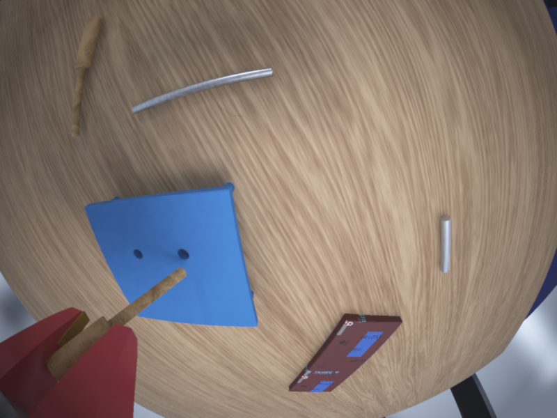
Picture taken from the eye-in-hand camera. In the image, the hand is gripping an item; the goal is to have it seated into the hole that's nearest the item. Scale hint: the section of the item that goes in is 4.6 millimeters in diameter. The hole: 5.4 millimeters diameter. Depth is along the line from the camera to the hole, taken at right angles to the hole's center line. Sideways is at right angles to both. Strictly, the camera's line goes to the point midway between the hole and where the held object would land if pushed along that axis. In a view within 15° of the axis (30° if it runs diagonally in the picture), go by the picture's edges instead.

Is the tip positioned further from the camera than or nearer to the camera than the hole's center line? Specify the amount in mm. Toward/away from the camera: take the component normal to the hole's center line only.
further, 2.2 mm

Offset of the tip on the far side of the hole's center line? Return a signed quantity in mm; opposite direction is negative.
2.2

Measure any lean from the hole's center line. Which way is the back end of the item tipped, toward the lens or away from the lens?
Away from the lens

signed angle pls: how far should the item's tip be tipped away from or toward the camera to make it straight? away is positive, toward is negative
+18.1°
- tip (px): (182, 271)
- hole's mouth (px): (182, 254)
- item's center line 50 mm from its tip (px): (86, 346)
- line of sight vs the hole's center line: 43.0 deg
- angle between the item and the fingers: 27.2 deg
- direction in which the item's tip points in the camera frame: [0.45, -0.38, 0.81]
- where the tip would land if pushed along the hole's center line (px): (188, 262)
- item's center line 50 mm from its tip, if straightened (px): (128, 380)
